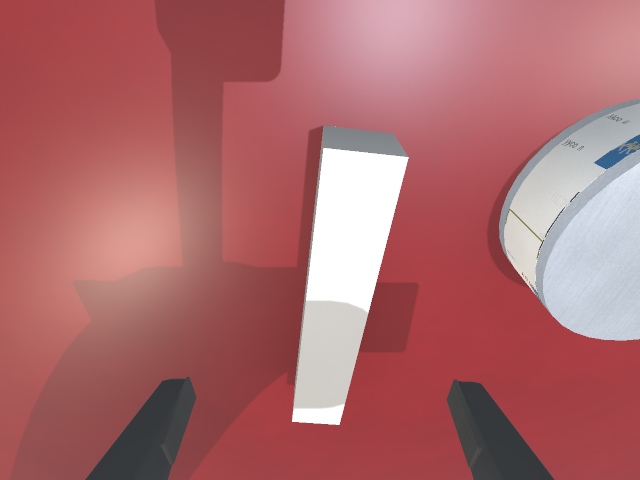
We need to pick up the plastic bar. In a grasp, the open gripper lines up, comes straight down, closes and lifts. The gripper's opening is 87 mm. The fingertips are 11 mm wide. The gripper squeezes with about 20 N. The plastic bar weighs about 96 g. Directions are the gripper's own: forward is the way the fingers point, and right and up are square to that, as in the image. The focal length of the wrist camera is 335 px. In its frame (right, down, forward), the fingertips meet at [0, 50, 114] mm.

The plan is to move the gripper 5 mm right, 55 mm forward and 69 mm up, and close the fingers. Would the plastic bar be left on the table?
No.

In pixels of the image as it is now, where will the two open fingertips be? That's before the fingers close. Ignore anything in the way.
[217, 137] and [455, 138]

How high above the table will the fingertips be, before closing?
4 mm

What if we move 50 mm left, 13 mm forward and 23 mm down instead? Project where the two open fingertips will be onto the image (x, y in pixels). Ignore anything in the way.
[93, 391] and [305, 393]

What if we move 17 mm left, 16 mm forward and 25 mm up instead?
[143, 301] and [399, 303]

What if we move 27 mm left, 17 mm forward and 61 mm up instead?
[73, 205] and [379, 206]
